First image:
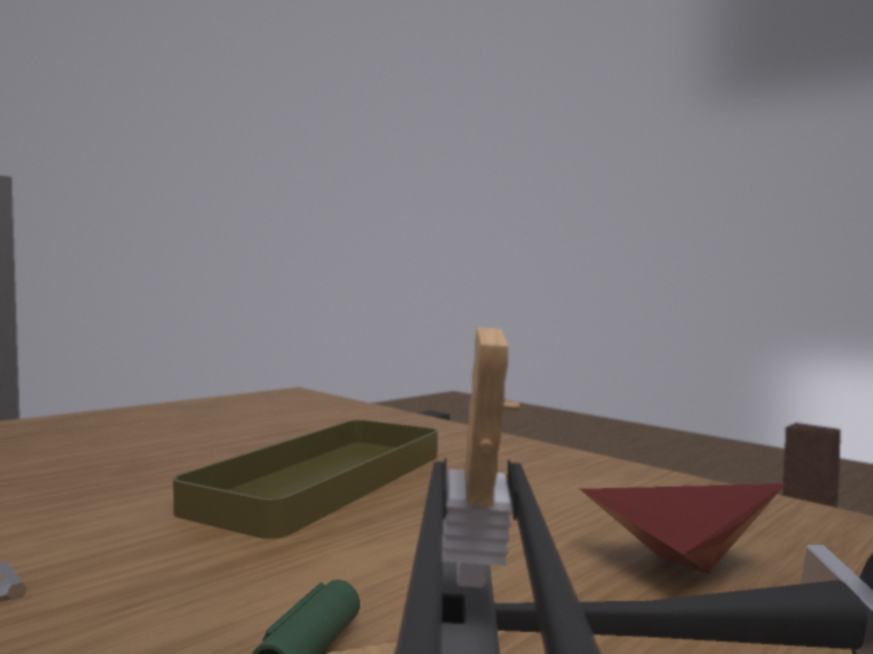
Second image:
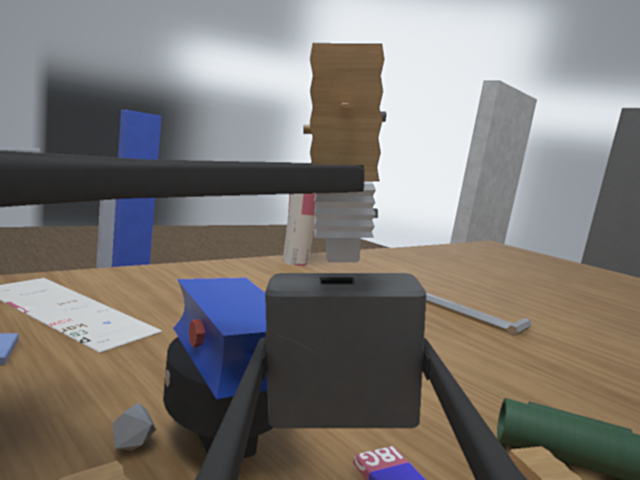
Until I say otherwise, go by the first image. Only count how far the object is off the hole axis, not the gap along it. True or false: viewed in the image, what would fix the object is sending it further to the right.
False
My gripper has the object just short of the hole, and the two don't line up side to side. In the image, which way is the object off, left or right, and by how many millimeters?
Right, 4.2 mm
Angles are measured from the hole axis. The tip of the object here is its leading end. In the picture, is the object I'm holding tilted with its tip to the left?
Yes
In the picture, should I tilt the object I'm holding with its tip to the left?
No
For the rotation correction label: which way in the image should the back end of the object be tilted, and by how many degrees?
Left, 2°
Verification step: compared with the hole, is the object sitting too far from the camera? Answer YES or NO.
YES
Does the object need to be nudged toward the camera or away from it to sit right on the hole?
Toward it
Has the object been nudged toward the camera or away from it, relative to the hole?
Away from it
